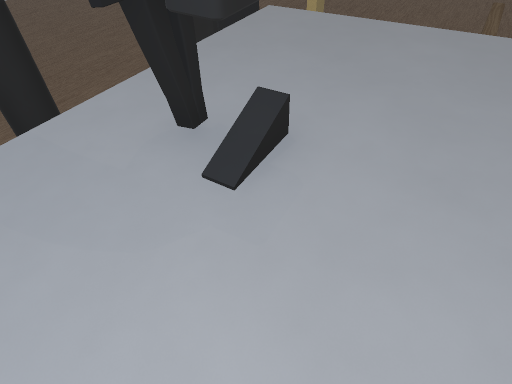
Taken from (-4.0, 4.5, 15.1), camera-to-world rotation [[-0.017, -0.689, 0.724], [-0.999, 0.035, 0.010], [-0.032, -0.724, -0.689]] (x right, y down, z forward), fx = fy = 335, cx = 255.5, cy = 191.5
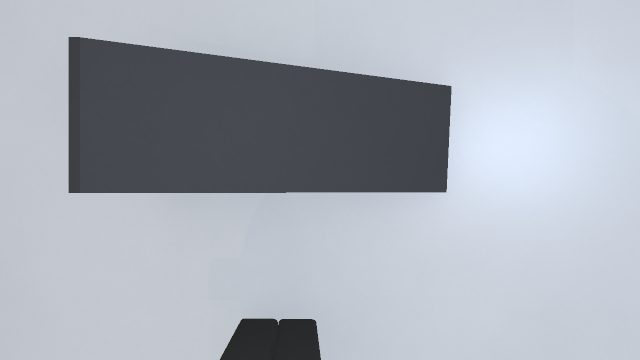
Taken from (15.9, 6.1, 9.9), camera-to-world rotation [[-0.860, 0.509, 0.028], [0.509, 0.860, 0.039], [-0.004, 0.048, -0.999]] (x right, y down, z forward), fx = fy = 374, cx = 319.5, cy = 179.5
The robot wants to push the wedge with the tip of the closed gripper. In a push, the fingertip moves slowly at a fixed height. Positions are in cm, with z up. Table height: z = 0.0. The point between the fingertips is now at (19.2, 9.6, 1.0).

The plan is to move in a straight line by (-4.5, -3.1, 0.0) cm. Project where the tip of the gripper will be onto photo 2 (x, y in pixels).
(374, 149)

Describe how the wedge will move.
It slides, and turns counterclockwise by about 30° (seen from above).
